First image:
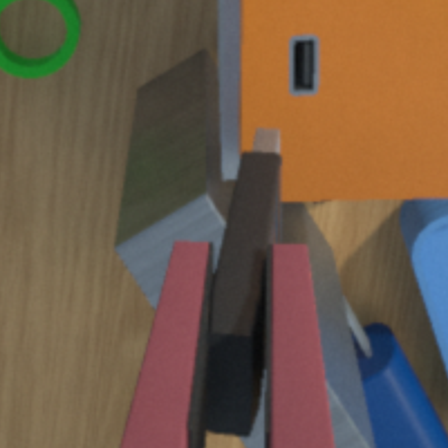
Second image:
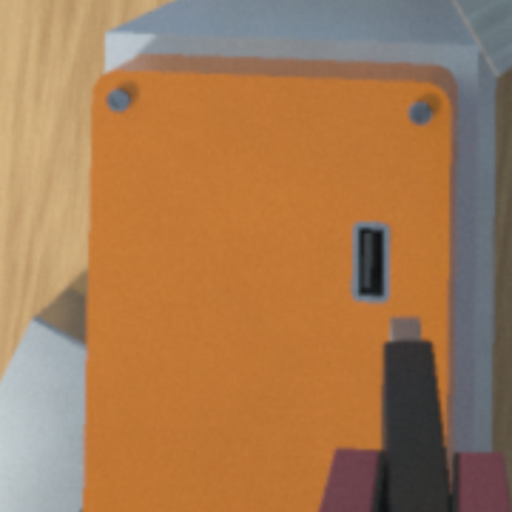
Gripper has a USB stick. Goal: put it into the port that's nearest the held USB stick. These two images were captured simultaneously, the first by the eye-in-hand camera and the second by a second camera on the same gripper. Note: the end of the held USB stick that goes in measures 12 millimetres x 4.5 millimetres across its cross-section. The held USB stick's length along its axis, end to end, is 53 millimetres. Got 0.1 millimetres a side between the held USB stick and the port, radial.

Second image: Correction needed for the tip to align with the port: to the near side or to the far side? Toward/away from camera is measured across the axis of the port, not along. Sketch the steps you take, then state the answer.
The second image: tip at (404, 356), port at (371, 262)
The first image: tip at (267, 158), port at (303, 65)
Let g be the gap along the axis, d the offset away from the second image's camera, and s the offset to the right in the second image
s ≈ 10.3 mm
In the second image it looks 9.9 mm out along the axis: 0.39 g + 0.92 d - 0.05 s = 9.9
In the first image it looks 14.3 mm out along the axis: 0.45 g - 0.75 d - 0.48 s = 14.3
Solving: g = 36.1 mm, d = -4.0 mm
Answer: far side
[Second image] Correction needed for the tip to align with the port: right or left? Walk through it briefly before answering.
Tip at (404, 356), port at (371, 262)
Gap along the axis ≈ 36.0 mm
Pushed straight in, it lands at (431, 262)
Its miss has a component of 56.9 px right
Scale that way ≈ 5.54 px/mm
Offset = 56.9 / 5.54 = 10.3 mm
Answer: left
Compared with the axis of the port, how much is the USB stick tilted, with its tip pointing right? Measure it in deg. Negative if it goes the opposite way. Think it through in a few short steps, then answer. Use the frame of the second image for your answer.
Tip at (404, 356)
30 mm back along its center line: (412, 477)
If it were straight, that would be at (371, 472)
The difference has a component of 40.5 px right
At about 8.25 px/mm, that's 40.5 / 8.25 = 4.9 mm
Its rear end leans asin(4.9 / 30) = 9° that way, so its tip points left
Answer: -9
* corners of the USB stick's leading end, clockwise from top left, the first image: (256, 127), (280, 128), (279, 189), (255, 188)
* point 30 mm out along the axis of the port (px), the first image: (321, 137)
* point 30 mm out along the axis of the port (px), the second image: (339, 337)
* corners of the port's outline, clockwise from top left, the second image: (358, 227), (384, 228), (383, 297), (357, 295)
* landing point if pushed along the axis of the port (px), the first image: (256, 68)
